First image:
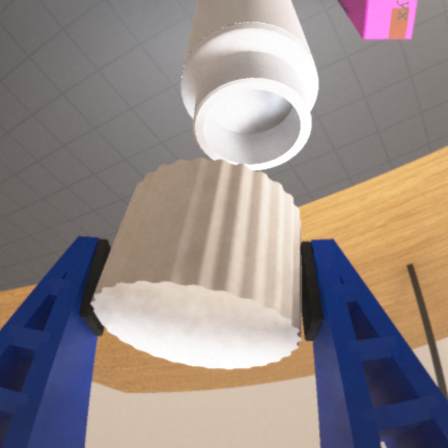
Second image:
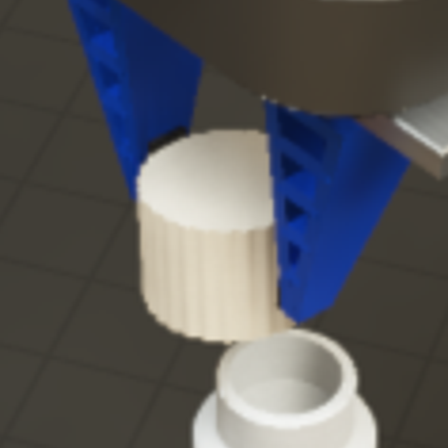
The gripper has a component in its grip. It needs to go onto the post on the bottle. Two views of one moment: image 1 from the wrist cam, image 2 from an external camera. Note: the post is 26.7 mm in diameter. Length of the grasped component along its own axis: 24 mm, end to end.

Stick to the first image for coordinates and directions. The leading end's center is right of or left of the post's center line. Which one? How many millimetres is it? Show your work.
Leading end at (214, 222), post at (252, 130)
Gap along the axis ≈ 20.5 mm
Pushed straight on, it lands at (217, 151)
Its miss has a component of 35.3 px left
Scale that way ≈ 4.38 px/mm
Offset = 35.3 / 4.38 = 8.1 mm
Final answer: 8.1 mm left

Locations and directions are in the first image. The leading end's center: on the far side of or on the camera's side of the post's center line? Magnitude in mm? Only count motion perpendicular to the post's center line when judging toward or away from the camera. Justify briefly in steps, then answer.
The first image: leading end at (214, 222), post at (252, 130)
The second image: leading end at (232, 288), post at (286, 375)
Let g be the gap along the axis, d the offset away from the first image's camera, and s the offset to the right in the first image
s ≈ -8.1 mm
In the first image it looks 17.7 mm out along the axis: 0.64 g + 0.76 d + 0.06 s = 17.7
In the second image it looks 15.7 mm out along the axis: 0.72 g - 0.48 d - 0.5 s = 15.7
Solving: g = 20.6 mm, d = 6.6 mm
Final answer: 6.6 mm to the far side

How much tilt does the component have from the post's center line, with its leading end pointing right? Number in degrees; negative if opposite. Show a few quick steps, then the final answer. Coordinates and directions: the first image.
Leading end at (214, 222)
20 mm back along its center line: (197, 312)
If it were straight, that would be at (211, 316)
The difference has a component of 13.4 px left
At about 6.05 px/mm, that's 13.4 / 6.05 = 2.2 mm
Its back end leans asin(2.2 / 20) = 6° that way, so its leading end points right
Final answer: 6

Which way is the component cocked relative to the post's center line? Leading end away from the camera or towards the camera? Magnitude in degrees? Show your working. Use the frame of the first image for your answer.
If it were straight, the component would be seen about 54° from end-on
It's seen about 51° from end-on
Its back end leans 54 - 51 = 3° towards the camera, so its leading end points away from the camera
Final answer: 3 deg away
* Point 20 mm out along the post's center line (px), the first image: (256, 199)
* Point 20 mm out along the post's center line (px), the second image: (287, 296)
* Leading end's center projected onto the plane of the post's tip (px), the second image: (232, 368)

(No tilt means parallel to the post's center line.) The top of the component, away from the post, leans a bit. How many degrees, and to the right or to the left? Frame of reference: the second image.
2° to the left

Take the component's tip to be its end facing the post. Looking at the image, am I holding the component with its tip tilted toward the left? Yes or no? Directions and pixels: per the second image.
No
